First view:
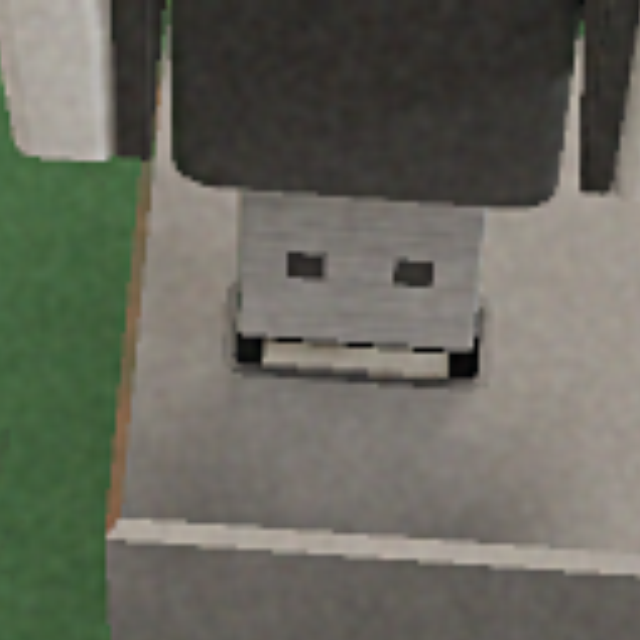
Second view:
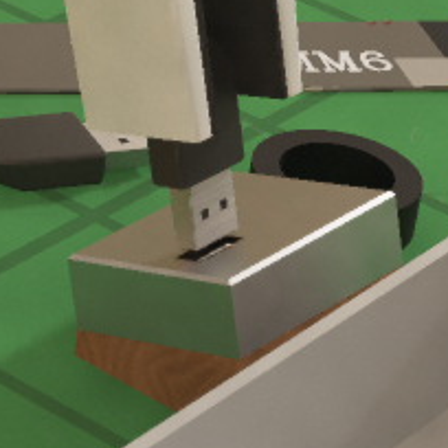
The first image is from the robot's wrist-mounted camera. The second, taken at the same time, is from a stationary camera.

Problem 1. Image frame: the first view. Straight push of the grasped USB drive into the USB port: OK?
Yes. It's lined up and straight, so push it straight in.
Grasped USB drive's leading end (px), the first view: (357, 310)
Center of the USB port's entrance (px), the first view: (357, 333)
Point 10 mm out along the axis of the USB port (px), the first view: (366, 198)
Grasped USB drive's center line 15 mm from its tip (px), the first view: (370, 96)
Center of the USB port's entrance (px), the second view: (209, 248)
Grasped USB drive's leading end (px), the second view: (207, 238)
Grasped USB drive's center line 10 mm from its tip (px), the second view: (200, 183)
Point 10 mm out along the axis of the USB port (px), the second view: (202, 193)
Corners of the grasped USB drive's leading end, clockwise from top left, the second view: (176, 248), (218, 226), (239, 229), (197, 251)
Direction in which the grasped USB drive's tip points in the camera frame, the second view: [0.16, 0.96, 0.22]
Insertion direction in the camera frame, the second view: [0.16, 0.96, 0.21]
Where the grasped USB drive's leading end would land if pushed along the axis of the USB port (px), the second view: (208, 248)
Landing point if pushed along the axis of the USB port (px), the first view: (356, 333)
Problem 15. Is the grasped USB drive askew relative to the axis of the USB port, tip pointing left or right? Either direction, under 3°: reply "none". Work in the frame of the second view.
none
